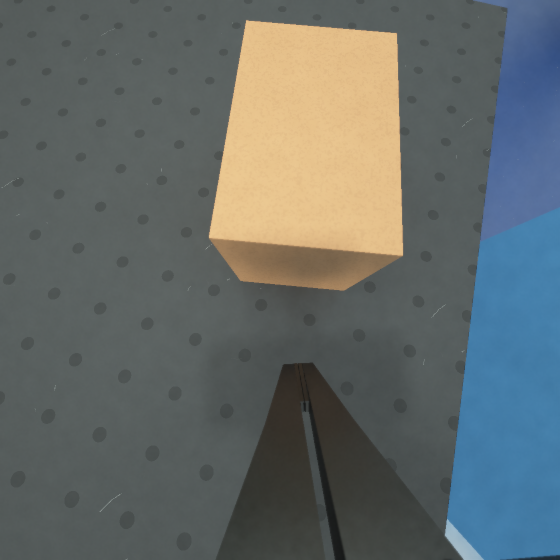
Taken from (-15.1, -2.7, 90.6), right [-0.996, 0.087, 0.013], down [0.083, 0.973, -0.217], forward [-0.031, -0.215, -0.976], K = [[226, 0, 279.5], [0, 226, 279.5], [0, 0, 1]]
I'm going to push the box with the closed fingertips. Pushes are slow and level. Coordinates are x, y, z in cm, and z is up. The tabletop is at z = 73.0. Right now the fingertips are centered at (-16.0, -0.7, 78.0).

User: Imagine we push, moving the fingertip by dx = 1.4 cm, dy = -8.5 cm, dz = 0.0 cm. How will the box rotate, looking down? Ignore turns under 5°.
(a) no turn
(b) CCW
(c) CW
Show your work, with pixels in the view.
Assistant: The push goes from (297, 367) to (260, 221).
In the view, it goes mostly up.
The center of mass is at (304, 180). Projected to the push's height, it's at (305, 173).
The push's line passes left of the center of mass.
Pushing up, left of the center of mass, turns it clockwise.
Answer: c

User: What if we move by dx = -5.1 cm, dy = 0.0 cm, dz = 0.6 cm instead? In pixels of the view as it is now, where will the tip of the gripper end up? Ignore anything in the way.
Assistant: (398, 359)

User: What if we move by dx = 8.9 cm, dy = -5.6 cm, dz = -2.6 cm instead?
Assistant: (156, 286)

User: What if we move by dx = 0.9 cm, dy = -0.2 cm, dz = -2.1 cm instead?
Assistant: (279, 359)

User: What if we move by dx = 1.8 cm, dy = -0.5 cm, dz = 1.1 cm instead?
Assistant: (262, 364)
